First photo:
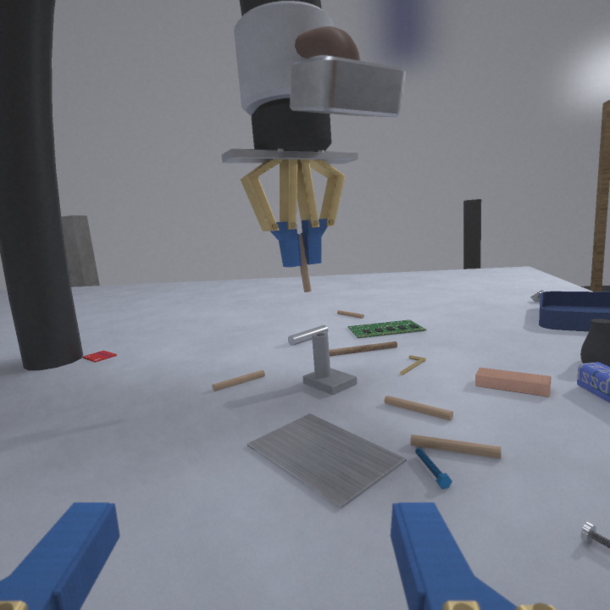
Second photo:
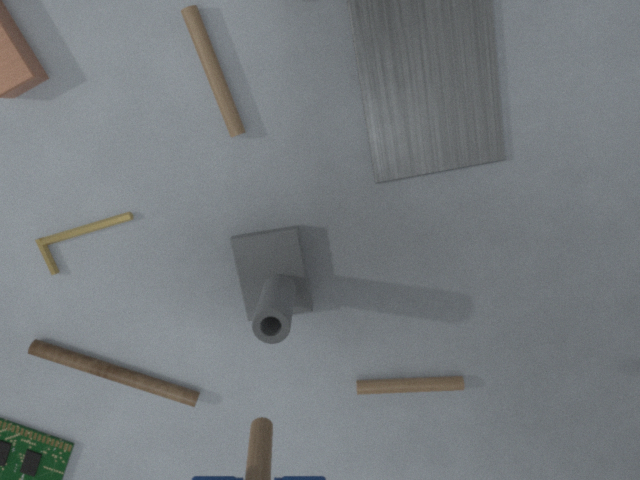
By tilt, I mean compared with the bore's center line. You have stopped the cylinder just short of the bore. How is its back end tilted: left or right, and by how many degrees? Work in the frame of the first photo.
Left, 5.2°
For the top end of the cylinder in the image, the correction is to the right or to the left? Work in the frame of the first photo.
right
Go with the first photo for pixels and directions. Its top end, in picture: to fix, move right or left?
right
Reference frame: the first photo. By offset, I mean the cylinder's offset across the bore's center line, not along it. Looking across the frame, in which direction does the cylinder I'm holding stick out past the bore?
To the left.
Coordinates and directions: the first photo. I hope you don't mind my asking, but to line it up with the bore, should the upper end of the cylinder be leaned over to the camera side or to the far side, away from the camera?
Camera side
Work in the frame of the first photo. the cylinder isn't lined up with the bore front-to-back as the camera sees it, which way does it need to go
forward, toward the camera
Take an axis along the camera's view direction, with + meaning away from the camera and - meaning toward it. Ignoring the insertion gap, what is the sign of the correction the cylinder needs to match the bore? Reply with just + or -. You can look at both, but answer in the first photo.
-
